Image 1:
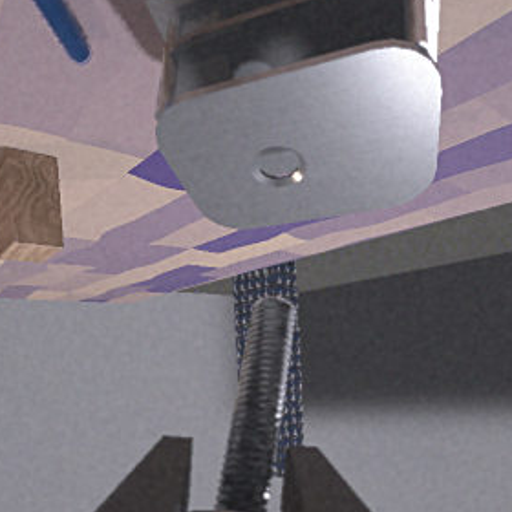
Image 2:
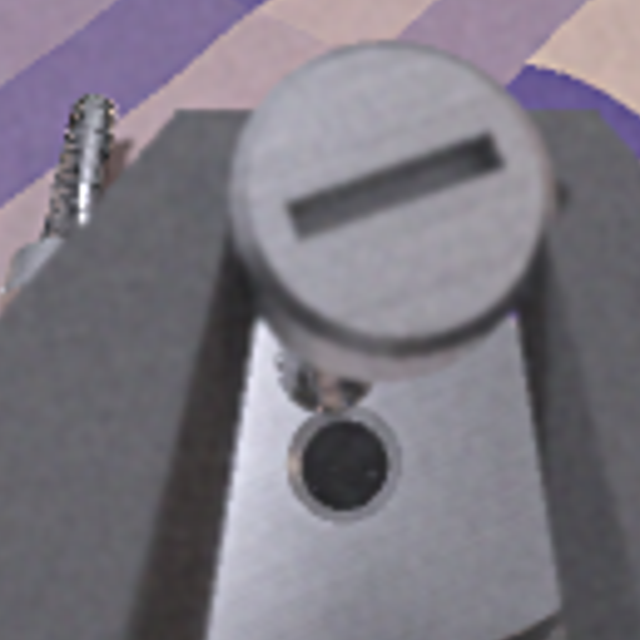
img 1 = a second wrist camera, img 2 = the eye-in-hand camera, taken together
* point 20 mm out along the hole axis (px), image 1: (275, 224)
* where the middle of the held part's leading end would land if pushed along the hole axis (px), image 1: (282, 158)
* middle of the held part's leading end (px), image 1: (274, 308)
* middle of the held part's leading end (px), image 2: (325, 363)
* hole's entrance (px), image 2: (344, 461)
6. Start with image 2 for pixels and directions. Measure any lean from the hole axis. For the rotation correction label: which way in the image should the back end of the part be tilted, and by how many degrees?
Left, 5.3°
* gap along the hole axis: 49.0 mm
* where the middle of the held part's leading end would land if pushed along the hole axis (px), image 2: (338, 488)
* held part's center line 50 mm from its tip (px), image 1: (243, 490)
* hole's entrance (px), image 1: (278, 167)
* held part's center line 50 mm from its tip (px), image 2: (370, 252)
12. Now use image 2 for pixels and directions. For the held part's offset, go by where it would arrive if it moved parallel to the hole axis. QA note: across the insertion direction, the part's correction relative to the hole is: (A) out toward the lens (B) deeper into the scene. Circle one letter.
B
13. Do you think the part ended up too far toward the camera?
Yes
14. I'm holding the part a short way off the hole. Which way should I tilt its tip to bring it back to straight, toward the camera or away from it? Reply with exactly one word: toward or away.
toward
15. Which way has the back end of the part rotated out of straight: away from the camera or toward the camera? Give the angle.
Toward the camera, 11.5°
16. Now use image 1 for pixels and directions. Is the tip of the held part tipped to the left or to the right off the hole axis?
right
